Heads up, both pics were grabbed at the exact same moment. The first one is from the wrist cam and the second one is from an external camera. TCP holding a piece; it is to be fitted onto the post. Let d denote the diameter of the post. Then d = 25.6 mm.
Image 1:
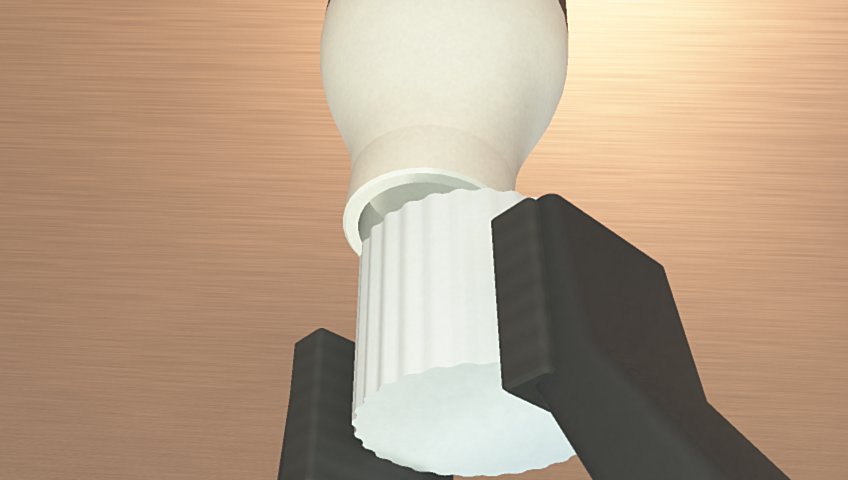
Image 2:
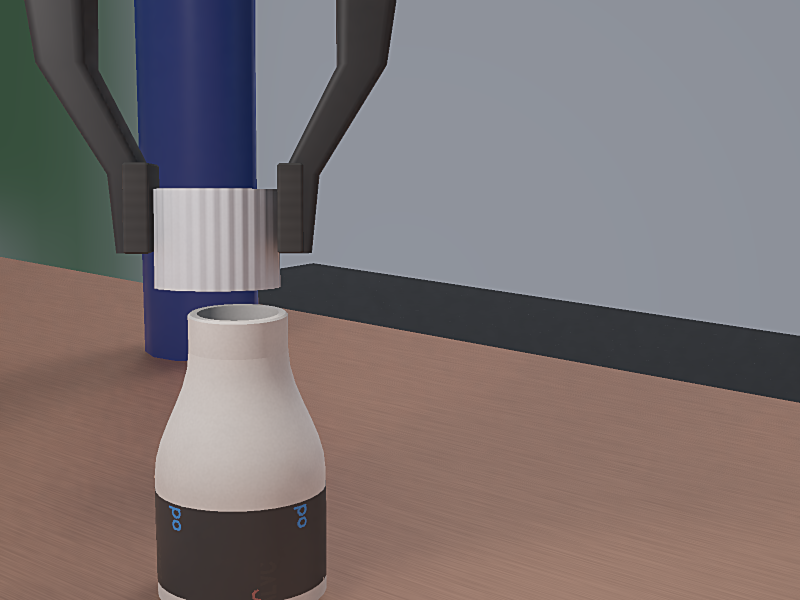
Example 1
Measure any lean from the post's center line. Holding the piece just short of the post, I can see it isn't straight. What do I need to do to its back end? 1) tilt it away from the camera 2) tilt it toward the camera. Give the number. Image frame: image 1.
2
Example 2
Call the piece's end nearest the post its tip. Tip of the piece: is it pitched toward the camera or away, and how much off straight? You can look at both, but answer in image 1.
Toward, 4°
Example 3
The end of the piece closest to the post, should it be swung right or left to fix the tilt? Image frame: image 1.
It should be swung right.
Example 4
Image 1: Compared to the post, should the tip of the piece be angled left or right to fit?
Right.
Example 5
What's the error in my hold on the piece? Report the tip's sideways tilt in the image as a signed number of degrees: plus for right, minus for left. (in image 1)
-4°
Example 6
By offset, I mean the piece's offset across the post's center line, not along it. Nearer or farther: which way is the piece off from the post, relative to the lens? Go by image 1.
Nearer
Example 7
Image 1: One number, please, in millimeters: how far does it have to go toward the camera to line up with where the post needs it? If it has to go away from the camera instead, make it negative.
-1.0 mm
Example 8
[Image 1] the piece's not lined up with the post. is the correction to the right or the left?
to the left
